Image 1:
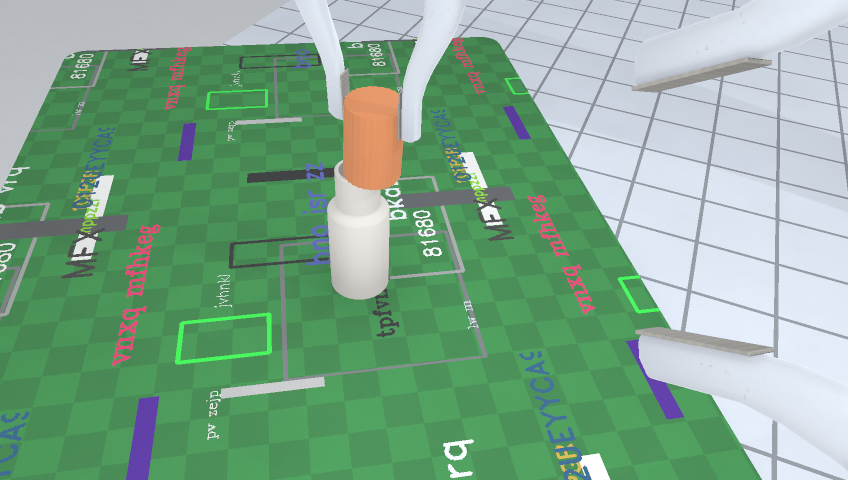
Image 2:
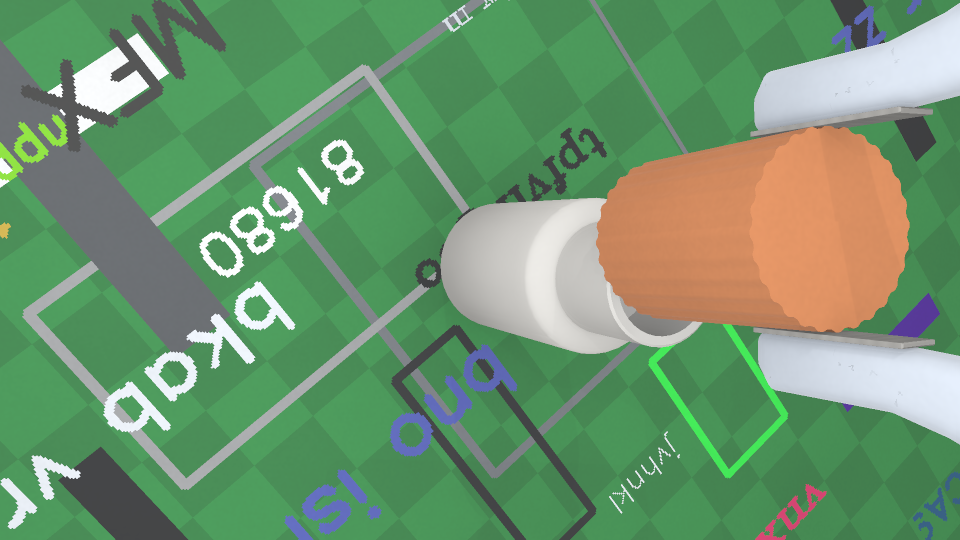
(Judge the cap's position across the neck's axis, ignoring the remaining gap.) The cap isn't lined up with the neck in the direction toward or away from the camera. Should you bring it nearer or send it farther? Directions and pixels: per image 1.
Farther
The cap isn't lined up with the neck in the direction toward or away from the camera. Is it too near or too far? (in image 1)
Too near
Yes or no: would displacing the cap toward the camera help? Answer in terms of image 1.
No
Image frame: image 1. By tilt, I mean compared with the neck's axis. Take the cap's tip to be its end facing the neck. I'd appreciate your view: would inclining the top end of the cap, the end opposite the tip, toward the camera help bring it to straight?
No
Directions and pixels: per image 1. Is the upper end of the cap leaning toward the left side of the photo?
No
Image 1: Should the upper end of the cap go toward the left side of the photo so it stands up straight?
Yes
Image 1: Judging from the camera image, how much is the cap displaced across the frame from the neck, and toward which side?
6 mm toward the right
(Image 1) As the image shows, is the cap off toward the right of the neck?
Yes
